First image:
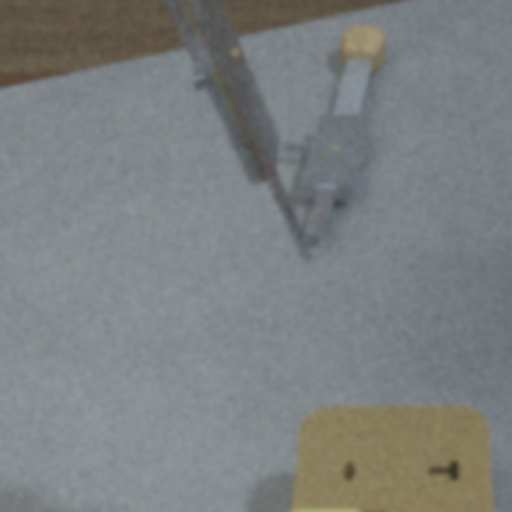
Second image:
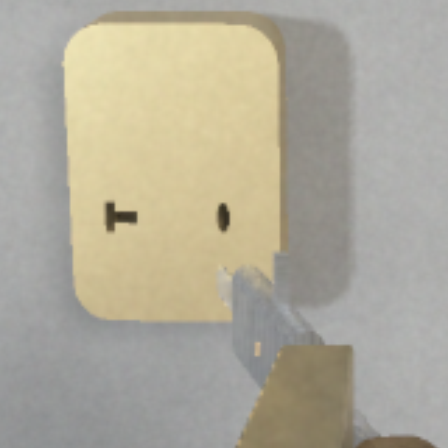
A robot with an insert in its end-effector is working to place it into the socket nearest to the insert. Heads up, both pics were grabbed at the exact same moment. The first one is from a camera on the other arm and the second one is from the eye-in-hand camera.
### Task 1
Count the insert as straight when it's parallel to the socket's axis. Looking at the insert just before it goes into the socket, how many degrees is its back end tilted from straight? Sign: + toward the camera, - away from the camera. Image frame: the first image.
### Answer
-2°
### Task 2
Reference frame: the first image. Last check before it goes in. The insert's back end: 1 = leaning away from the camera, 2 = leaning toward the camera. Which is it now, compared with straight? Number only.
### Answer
1
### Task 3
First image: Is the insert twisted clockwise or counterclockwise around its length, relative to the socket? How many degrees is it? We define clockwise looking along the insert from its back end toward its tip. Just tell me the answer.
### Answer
0 degrees
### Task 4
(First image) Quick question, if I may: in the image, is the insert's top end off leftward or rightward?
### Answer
It is off 17° leftward.
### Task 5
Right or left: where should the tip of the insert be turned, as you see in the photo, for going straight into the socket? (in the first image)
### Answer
left
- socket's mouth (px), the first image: [348, 471]
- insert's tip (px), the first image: [306, 255]
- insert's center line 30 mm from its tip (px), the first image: [219, 59]
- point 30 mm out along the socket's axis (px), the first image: [338, 317]
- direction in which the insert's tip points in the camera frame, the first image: [0.29, 0.67, 0.68]
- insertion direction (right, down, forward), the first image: [-0.01, 0.70, 0.72]
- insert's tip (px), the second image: [222, 281]
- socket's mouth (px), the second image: [223, 217]
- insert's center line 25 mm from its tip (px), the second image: [266, 335]
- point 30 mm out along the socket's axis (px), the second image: [201, 265]
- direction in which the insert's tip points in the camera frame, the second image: [-0.27, -0.31, 0.91]
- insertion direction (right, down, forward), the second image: [0.02, -0.30, 0.95]
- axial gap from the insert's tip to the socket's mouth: 41.1 mm
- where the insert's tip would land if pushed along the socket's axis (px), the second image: [248, 213]
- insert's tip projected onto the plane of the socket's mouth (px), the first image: [324, 473]
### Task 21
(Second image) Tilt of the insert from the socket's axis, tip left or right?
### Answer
left
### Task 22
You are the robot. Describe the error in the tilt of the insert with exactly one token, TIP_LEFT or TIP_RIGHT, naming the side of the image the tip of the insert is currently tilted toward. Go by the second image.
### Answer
TIP_LEFT
